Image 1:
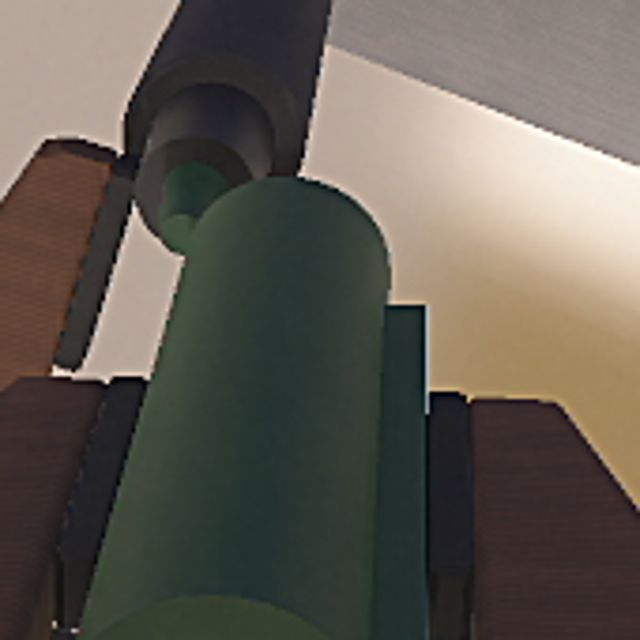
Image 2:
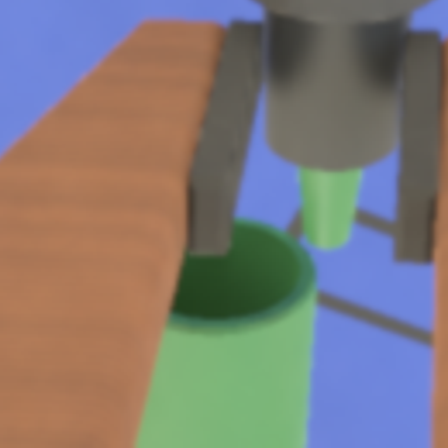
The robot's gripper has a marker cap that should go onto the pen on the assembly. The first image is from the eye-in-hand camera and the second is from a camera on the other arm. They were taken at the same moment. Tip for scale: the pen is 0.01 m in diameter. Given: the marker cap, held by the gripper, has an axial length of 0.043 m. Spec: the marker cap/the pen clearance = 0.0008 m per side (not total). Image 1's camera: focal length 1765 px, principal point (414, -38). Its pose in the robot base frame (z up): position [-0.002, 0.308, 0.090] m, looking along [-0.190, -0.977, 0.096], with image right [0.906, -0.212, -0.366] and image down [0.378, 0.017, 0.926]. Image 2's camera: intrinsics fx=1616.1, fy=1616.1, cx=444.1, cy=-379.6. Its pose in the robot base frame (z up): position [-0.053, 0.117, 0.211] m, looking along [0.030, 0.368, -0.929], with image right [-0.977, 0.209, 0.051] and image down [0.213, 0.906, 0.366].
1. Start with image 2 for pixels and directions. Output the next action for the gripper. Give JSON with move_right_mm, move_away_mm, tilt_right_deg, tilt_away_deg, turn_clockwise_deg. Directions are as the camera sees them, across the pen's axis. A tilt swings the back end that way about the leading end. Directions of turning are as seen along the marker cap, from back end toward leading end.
{"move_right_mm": 7.3, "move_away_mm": -2.4, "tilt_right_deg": 1, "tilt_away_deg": 3, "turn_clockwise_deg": 0}
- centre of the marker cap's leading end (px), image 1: (288, 269)
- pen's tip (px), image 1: (181, 235)
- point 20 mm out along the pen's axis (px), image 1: (136, 369)
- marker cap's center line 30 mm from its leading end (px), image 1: (245, 541)
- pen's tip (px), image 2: (326, 235)
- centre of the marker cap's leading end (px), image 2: (216, 268)
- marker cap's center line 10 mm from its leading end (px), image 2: (209, 398)
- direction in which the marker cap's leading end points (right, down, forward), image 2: [0.08, -0.98, -0.19]
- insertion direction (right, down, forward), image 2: [0.06, -0.97, -0.24]
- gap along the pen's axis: 0.43 cm
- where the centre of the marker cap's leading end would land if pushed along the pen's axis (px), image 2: (218, 213)
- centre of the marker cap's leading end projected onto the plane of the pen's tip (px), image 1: (292, 244)
